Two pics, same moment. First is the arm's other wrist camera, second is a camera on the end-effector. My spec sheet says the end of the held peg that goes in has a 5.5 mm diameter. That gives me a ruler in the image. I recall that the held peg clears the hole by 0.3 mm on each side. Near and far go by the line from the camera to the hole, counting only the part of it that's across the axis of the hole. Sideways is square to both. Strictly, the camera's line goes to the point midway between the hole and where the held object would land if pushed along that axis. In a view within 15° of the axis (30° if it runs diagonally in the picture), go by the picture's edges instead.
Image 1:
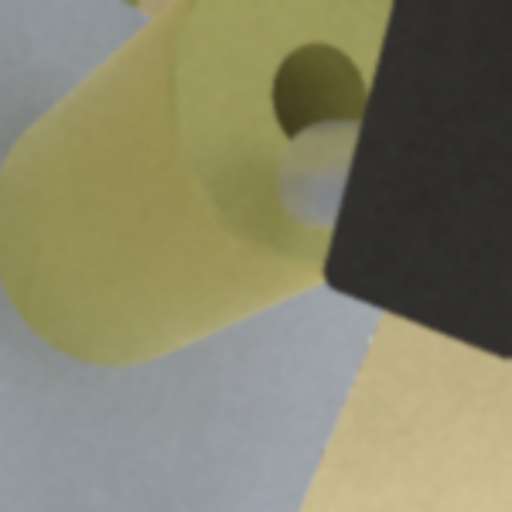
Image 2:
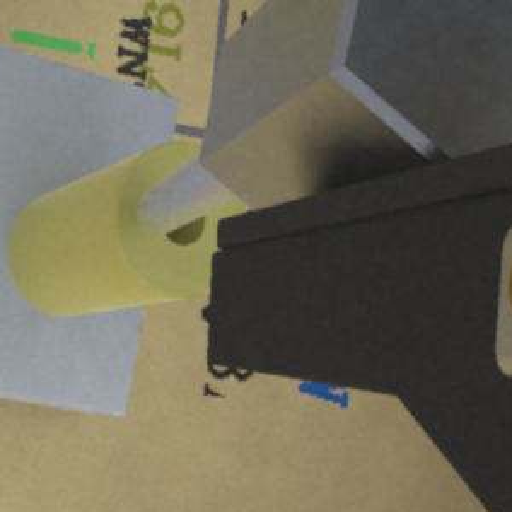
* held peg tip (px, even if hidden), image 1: (320, 175)
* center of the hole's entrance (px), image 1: (320, 99)
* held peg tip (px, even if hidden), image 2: (159, 210)
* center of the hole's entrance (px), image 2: (183, 220)
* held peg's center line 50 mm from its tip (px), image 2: (399, 65)
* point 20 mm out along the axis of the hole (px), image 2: (306, 184)
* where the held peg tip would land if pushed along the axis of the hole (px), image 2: (144, 215)
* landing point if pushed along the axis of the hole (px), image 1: (292, 190)
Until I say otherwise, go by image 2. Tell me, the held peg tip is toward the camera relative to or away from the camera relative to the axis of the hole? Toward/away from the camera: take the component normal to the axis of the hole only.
toward
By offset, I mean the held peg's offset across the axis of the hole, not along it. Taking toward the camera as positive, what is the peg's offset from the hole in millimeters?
5 mm
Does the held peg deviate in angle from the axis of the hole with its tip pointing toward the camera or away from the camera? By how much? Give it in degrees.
away, 17.3 degrees
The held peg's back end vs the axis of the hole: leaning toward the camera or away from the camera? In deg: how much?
toward, 17.3 degrees
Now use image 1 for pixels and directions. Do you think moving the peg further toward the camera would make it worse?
Yes
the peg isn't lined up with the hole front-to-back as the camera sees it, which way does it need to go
back, away from the camera
